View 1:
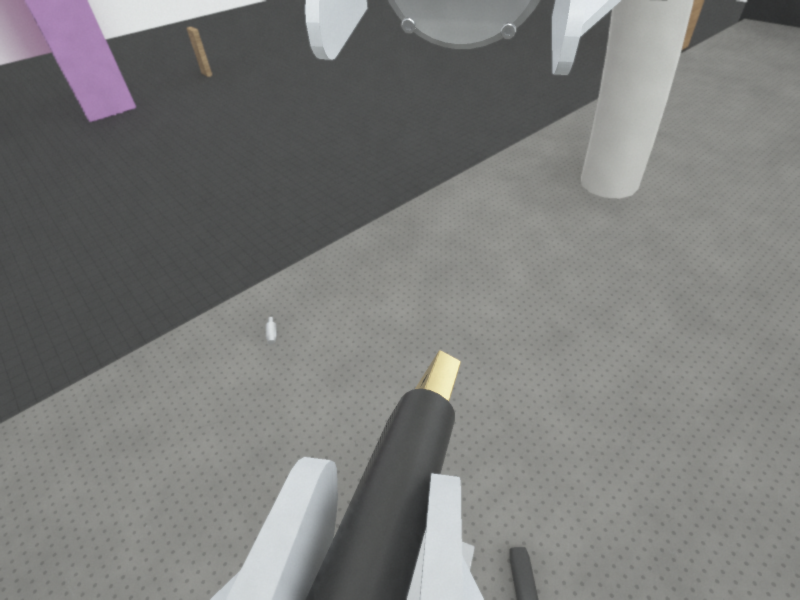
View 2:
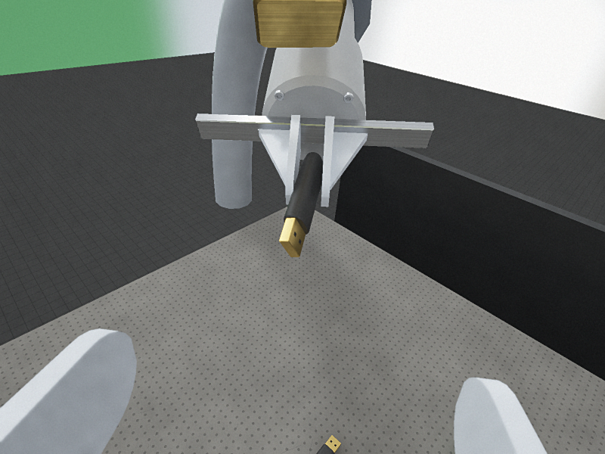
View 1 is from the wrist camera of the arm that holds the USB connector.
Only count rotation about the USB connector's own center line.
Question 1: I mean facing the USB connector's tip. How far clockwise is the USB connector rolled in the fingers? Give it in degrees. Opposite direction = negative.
-22

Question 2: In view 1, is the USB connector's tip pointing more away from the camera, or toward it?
away

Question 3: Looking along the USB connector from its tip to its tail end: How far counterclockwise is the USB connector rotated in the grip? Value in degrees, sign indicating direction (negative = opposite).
22

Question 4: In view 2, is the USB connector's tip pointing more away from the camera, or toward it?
toward
